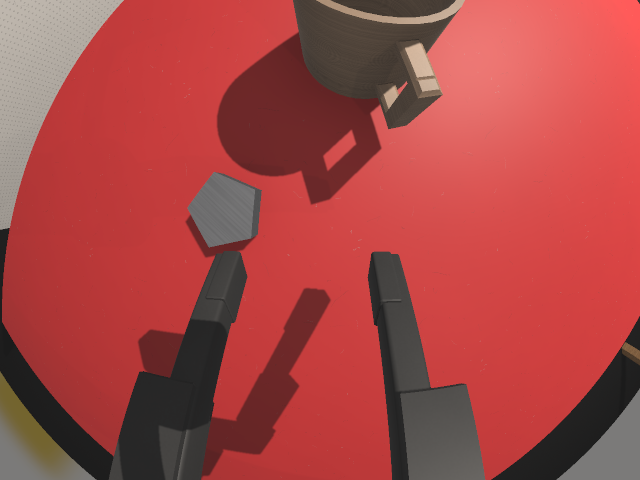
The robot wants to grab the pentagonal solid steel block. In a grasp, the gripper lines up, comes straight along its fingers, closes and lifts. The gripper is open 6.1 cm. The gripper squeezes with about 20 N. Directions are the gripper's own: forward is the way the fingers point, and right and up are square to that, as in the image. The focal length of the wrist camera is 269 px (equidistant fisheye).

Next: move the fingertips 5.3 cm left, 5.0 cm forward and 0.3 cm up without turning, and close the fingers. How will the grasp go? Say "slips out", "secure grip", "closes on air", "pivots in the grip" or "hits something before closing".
secure grip

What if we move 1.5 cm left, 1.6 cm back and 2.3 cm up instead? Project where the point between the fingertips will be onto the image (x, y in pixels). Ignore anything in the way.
[261, 252]

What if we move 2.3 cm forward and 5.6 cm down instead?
[312, 299]

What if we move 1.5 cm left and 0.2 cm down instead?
[274, 268]

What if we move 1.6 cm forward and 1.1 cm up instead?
[306, 226]
